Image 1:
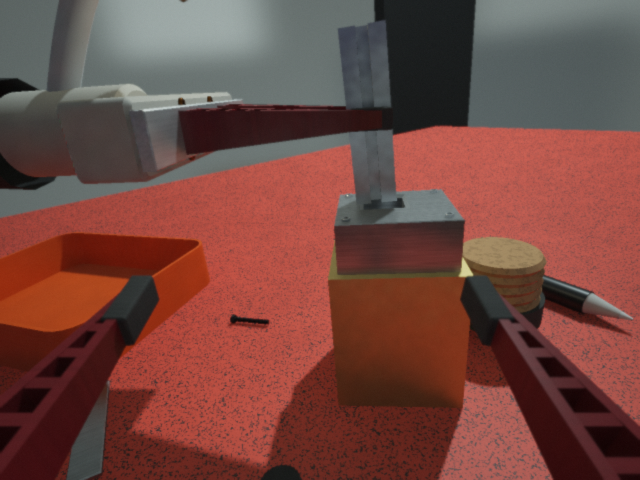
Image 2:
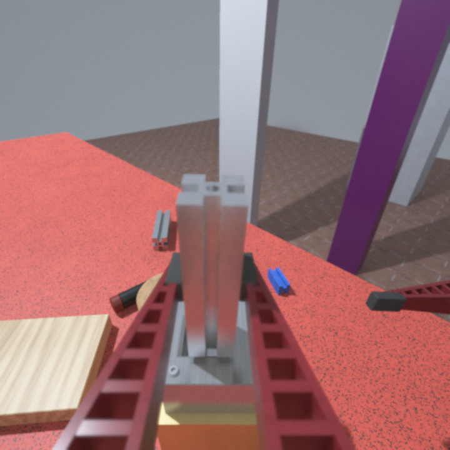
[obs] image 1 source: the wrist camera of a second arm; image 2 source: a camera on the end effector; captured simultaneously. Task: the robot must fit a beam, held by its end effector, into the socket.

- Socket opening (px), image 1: [383, 201]
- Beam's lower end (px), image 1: [375, 196]
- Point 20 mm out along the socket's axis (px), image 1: [382, 164]
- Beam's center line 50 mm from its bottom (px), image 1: [367, 95]
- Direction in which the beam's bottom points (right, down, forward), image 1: [0.14, 0.91, 0.39]
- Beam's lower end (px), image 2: [211, 336]
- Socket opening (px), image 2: [205, 333]
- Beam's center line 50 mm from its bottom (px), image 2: [212, 258]
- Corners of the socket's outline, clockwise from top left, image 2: [186, 315], [226, 316], [227, 354], [181, 354]
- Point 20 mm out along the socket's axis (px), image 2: [204, 306]
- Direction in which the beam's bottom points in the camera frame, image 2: [-0.02, 0.81, 0.58]
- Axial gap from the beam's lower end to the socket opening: 3.6 mm
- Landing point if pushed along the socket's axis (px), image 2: [211, 341]
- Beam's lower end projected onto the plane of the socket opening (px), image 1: [376, 203]
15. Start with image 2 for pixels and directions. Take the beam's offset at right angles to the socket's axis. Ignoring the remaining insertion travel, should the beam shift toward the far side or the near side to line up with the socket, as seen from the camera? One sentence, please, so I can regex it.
It should shift toward the far side.
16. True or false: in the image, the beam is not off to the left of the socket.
True
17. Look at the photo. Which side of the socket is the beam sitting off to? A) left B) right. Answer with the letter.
B
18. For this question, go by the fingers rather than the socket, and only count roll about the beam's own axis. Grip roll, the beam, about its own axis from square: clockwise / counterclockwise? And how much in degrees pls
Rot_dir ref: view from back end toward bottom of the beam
Clockwise, 0.1°
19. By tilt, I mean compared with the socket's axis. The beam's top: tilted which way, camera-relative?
Toward the camera.
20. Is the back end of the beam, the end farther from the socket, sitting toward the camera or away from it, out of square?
Toward the camera
